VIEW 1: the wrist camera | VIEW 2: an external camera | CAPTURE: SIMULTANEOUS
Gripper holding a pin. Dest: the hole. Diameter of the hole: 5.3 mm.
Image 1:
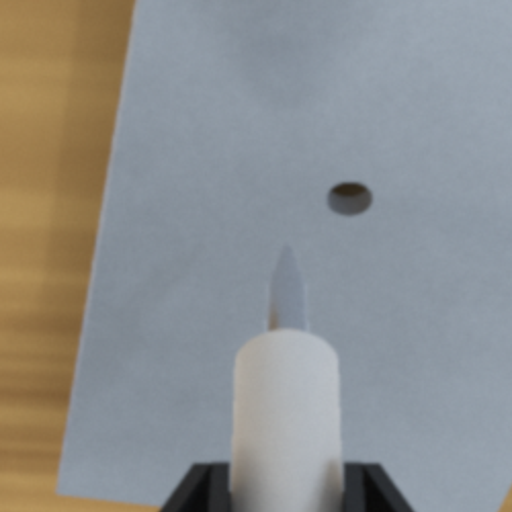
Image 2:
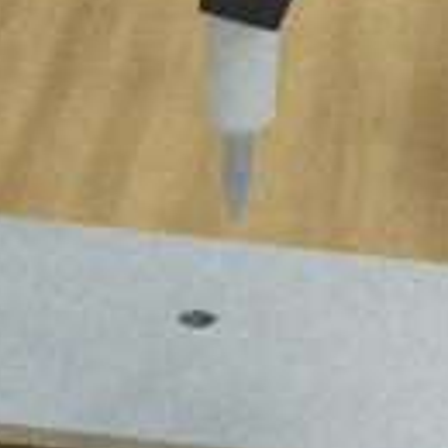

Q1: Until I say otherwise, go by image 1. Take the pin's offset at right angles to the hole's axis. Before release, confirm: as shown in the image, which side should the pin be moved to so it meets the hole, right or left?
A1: Right
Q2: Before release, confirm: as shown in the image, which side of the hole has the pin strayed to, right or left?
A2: Left
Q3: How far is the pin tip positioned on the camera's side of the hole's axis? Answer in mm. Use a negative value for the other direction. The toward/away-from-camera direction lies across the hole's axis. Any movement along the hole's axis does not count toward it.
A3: 4.9
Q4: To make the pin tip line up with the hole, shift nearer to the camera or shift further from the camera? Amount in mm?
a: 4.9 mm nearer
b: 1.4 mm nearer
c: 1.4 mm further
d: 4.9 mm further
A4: d
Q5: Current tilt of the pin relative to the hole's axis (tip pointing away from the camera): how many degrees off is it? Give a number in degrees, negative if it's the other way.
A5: 0
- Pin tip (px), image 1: [286, 244]
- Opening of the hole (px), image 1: [349, 199]
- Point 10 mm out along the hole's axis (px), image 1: [352, 263]
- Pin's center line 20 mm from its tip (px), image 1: [286, 393]
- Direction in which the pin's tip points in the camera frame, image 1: [0.00, -0.73, 0.68]
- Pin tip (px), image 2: [234, 221]
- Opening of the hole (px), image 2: [197, 319]
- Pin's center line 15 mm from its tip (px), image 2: [238, 122]
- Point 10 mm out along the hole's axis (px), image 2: [199, 253]
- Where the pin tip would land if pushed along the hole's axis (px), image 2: [232, 297]
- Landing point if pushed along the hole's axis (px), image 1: [286, 167]
